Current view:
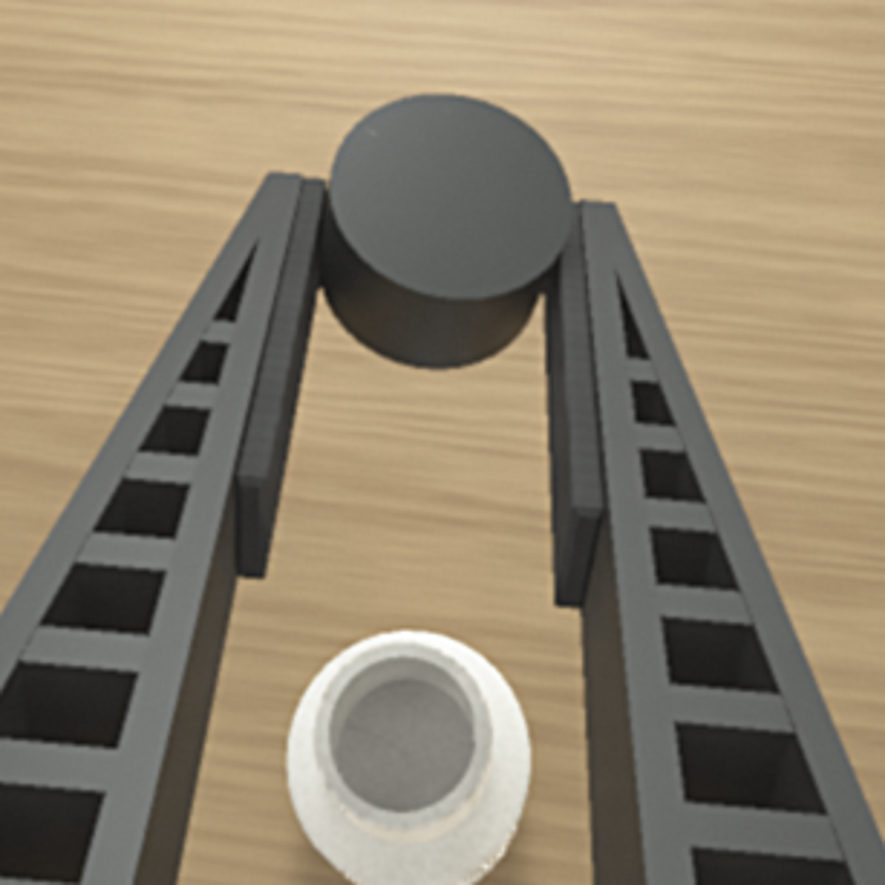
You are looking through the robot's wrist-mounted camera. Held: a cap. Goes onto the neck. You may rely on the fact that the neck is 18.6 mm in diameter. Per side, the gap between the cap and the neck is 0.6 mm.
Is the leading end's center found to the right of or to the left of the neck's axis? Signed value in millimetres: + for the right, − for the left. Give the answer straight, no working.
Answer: 7.7
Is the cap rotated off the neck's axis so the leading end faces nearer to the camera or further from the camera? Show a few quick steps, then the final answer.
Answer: Leading end at [429, 270]
10 mm back along its center line: [445, 216]
If it were straight, that would be at [426, 220]
The difference has a component of 3.2 px further from the camera
At about 9.33 px/mm, that's 3.2 / 9.33 = 0.3 mm
Its back end leans asin(0.3 / 10) = 2° that way, so its leading end points nearer to the camera
=> nearer
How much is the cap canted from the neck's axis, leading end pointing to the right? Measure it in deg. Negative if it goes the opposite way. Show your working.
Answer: Leading end at [429, 270]
10 mm back along its center line: [445, 216]
If it were straight, that would be at [426, 220]
The difference has a component of 19.1 px to the right
At about 10.72 px/mm, that's 19.1 / 10.72 = 1.8 mm
Its back end leans asin(1.8 / 10) = 10° that way, so its leading end points to the left
=> -10
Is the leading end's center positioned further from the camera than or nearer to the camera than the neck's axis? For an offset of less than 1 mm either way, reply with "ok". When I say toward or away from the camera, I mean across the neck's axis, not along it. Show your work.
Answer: Leading end at [429, 270], neck at [402, 732]
Gap along the axis ≈ 27.9 mm
Pushed straight on, it lands at [435, 380]
Its miss has a component of 344.9 px further from the camera
Scale that way ≈ 8.97 px/mm
Offset = 344.9 / 8.97 = 38.5 mm
=> further
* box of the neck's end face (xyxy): [312, 640, 492, 830]
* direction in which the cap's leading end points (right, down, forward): [-0.14, 0.54, 0.83]
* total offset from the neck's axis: 39.2 mm
